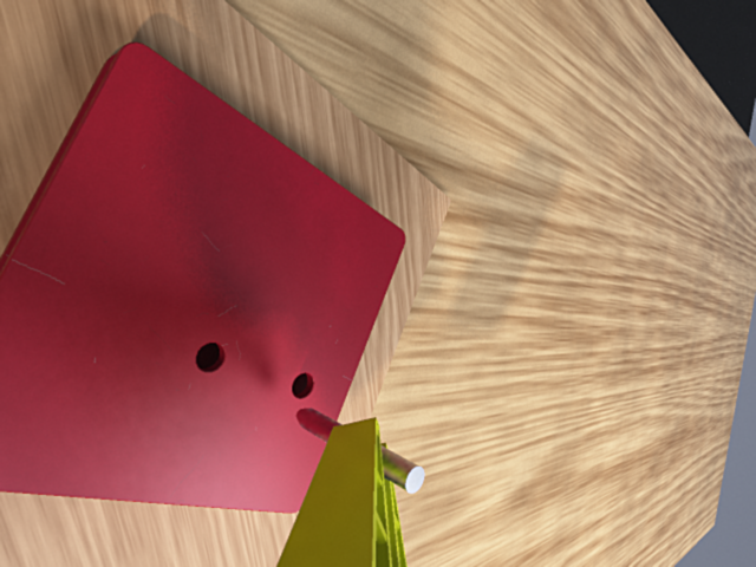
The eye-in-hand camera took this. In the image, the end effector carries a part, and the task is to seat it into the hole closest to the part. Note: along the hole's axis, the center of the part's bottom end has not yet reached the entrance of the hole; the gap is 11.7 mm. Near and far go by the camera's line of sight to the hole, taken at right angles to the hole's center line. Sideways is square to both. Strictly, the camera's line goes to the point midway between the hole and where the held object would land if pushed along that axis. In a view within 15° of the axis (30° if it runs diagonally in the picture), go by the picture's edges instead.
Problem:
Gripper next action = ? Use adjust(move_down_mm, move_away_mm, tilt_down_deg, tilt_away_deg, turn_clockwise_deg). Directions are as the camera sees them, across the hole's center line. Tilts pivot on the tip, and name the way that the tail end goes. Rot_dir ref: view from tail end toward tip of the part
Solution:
adjust(-8.4, 4.2, 1, 0, 0)
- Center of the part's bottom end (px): (301, 414)
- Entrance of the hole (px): (303, 385)
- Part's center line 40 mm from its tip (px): (387, 463)
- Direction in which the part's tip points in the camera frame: [-0.67, -0.12, 0.73]
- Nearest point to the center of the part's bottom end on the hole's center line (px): (322, 395)
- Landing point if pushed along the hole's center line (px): (282, 403)
